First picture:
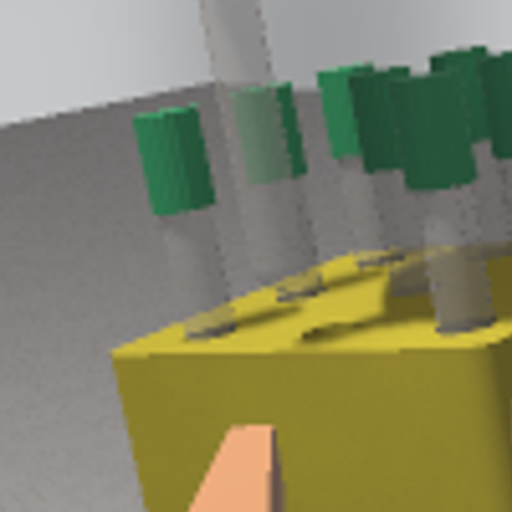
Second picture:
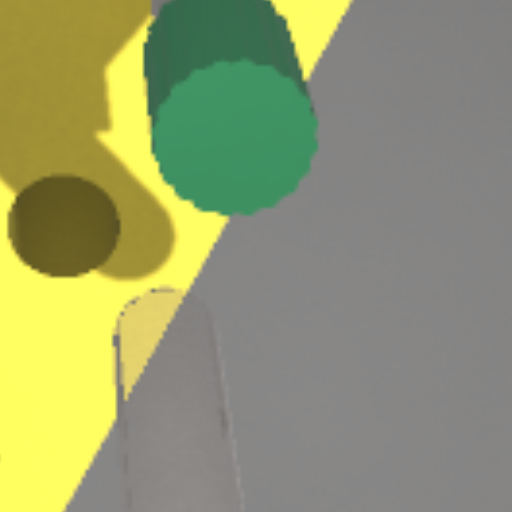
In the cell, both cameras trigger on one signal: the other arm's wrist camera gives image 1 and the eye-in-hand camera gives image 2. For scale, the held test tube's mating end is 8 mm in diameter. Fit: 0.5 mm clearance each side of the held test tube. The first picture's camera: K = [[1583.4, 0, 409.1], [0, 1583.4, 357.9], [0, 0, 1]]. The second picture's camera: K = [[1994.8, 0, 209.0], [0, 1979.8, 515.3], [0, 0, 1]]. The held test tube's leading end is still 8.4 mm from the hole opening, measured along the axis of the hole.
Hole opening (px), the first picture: [331, 329]
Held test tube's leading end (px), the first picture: [285, 289]
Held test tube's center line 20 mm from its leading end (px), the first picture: [258, 151]
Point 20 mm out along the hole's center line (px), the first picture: [306, 197]
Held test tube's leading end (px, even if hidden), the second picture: [163, 316]
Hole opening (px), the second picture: [63, 227]
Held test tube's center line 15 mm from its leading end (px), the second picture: [172, 411]
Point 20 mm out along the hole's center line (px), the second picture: [63, 342]
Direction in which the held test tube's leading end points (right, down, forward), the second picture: [-0.06, -0.54, 0.84]
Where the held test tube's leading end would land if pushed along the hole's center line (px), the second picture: [159, 270]
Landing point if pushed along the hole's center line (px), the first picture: [296, 346]
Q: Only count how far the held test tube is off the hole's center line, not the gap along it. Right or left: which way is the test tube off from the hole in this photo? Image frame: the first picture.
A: It's off to the left.
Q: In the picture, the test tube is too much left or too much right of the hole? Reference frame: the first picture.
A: Too much left
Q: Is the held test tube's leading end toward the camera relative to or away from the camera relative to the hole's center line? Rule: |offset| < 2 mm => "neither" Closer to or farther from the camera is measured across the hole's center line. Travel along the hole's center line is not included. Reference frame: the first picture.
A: Toward
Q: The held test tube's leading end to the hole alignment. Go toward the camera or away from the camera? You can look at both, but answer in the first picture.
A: Away
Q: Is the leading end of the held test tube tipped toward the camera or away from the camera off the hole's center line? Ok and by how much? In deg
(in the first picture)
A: 0°
